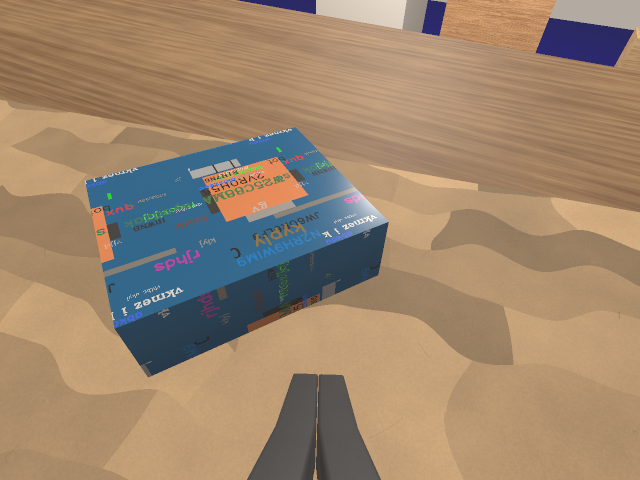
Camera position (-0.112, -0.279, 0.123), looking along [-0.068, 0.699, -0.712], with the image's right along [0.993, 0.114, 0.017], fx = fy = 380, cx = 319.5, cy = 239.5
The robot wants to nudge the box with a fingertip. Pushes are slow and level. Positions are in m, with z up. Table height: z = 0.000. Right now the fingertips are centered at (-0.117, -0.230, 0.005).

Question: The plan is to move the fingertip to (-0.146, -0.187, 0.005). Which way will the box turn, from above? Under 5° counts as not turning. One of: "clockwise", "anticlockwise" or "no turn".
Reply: no turn

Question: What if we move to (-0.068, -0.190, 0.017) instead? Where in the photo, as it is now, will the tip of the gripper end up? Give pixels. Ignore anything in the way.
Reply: (466, 283)
